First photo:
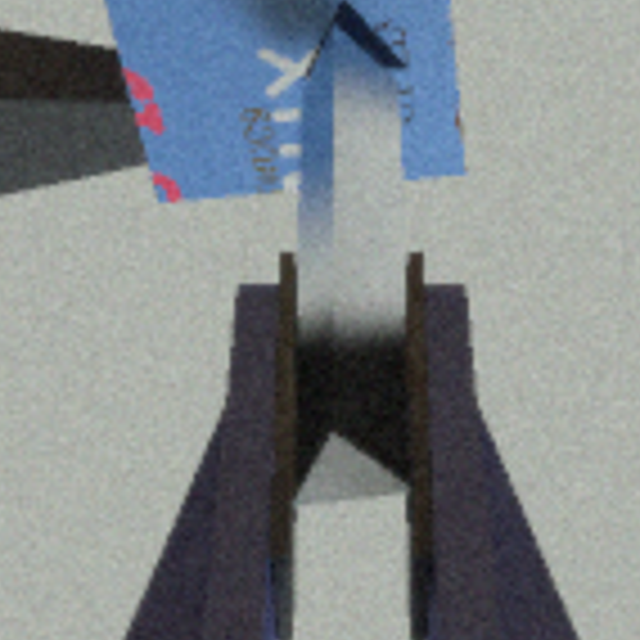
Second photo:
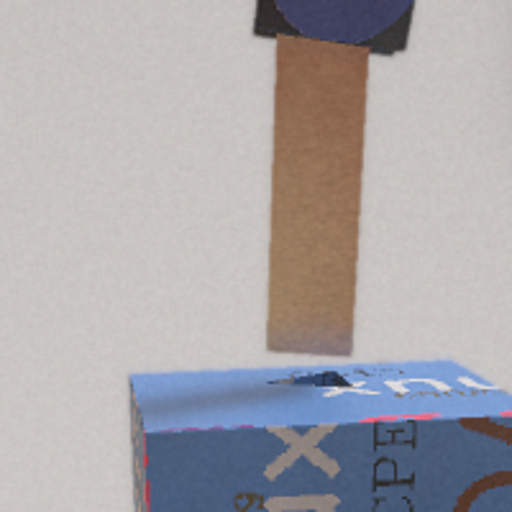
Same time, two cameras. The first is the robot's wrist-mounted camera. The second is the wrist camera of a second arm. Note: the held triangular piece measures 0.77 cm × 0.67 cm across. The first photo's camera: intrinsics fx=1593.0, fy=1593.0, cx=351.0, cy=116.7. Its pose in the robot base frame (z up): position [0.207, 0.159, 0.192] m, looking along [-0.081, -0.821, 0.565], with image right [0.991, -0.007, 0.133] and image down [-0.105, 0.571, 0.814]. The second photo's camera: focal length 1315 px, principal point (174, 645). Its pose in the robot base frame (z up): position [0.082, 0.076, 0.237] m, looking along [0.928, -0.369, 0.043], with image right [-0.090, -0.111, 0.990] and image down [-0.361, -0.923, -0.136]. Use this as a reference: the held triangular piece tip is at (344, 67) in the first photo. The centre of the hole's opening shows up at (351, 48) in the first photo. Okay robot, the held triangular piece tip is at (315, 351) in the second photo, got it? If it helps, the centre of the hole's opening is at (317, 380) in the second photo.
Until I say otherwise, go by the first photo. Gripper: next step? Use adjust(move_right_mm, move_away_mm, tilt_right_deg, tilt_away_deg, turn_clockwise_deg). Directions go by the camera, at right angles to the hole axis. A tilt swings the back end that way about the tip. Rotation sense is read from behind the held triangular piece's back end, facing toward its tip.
adjust(0.6, 0.2, 0, -2, 4)
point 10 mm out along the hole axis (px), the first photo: (352, 130)
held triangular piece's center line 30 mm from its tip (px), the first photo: (346, 373)
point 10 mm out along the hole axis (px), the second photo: (318, 263)
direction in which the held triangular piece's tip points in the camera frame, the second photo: [-0.01, 0.93, 0.36]
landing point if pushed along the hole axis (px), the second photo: (315, 381)
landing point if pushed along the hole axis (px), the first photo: (344, 46)
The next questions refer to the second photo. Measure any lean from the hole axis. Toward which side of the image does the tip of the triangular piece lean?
Left
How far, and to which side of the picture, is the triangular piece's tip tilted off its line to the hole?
2° to the left
